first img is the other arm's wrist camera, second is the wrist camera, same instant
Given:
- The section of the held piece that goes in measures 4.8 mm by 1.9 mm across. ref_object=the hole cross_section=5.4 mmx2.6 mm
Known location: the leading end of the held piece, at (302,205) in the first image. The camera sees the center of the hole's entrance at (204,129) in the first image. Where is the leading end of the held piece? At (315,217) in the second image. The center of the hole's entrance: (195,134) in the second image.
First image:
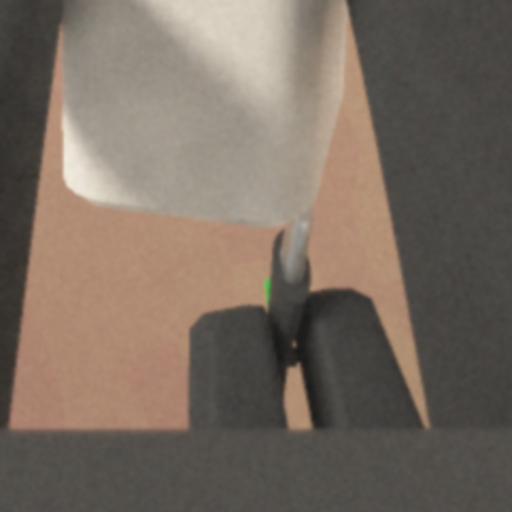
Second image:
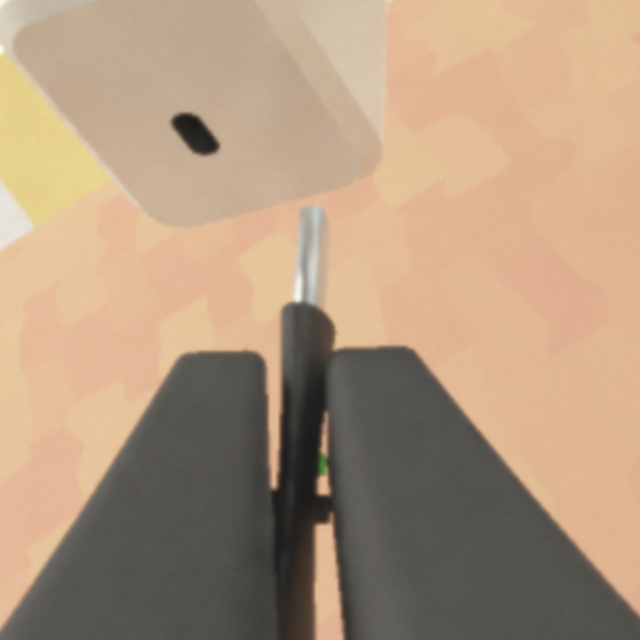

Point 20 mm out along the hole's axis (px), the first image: (201,305)
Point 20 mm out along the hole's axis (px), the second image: (175,341)
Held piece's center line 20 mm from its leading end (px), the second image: (298,470)
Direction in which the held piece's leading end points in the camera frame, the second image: [0.07, -0.95, 0.30]
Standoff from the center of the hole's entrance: 9.0 mm
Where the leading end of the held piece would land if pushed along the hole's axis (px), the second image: (320,127)
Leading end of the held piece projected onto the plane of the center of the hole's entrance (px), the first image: (305,125)
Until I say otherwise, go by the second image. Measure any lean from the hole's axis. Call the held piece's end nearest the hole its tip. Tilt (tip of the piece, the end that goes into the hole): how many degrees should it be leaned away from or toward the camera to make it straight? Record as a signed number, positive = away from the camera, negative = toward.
15°
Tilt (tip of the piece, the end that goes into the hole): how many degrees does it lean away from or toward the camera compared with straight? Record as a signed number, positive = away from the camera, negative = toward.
-15°
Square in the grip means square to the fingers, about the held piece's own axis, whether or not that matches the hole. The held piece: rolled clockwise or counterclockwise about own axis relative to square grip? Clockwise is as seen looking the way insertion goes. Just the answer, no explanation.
Counterclockwise
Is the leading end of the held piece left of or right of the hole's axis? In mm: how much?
9.8 mm right
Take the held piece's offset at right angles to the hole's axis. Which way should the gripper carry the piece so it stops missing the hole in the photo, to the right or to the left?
It should carry it to the left.
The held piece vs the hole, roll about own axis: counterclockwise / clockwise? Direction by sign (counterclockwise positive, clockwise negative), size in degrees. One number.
-16
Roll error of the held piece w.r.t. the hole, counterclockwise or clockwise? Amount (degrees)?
16 deg clockwise
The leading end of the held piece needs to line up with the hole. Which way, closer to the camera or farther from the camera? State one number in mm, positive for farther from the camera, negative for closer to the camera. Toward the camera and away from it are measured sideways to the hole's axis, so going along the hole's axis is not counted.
1.9
